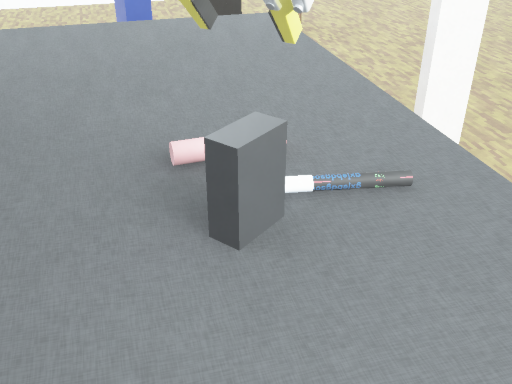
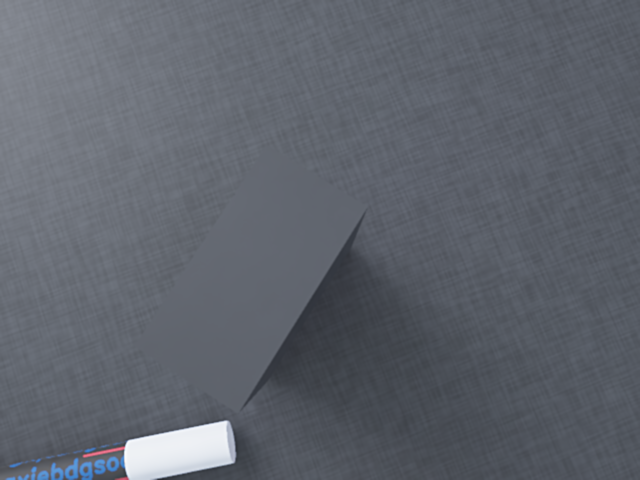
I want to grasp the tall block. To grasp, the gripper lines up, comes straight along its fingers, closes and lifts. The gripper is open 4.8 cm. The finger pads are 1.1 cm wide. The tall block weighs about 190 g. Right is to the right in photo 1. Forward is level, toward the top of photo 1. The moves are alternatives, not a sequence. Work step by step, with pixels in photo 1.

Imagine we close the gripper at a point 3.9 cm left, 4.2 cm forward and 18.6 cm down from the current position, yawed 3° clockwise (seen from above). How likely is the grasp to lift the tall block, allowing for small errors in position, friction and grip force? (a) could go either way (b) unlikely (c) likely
Open fingertips: (179, 239) and (225, 259)
Their height above the table: 1.0 cm
Way in: clear.
Between the pads: nothing. They close 2.8 cm to the side of it.
Answer: b

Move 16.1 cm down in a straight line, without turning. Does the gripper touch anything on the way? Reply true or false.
Path of the gripper's tip: (249, 28) to (250, 255)
Height above the table: 19.6 cm to 3.5 cm
Nothing is in the way.
Answer: false

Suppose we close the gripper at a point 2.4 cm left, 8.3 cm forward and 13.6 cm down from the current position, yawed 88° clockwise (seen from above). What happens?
Open fingertips: (205, 182) and (237, 158)
Their height above the table: 6.0 cm
Way in: a finger hits the tall block at (237, 150).
Answer: A finger hits the tall block on the way in.

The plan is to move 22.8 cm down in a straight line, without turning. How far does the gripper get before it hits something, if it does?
Path of the gripper's tip: (249, 28) to (250, 323)
Height above the table: 19.6 cm to -3.2 cm
After 19.3 cm, a finger hits the table at (213, 281).
Answer: About 19.3 cm

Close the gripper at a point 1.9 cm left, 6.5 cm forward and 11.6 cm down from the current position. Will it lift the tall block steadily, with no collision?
Open fingertips: (201, 151) and (252, 166)
Their height above the table: 8.0 cm
Way in: clear.
The fingers overlap it by 1.5 cm from their tips.
Width at the pads: 3.3 cm
Once gripped, the pads press on it head-on.
Weight: about 190 g
Center of mass: (247, 179)
The pads can hold that.
Answer: Yes.

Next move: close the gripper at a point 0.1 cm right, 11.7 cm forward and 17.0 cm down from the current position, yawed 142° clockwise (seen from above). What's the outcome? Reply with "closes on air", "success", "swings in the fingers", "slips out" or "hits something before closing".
Open fingertips: (226, 186) and (279, 183)
Their height above the table: 2.6 cm
Way in: clear.
The fingers overlap it by 1.8 cm from their tips.
They meet a corner or a slope.
That's too steep for friction to hold.
Answer: slips out
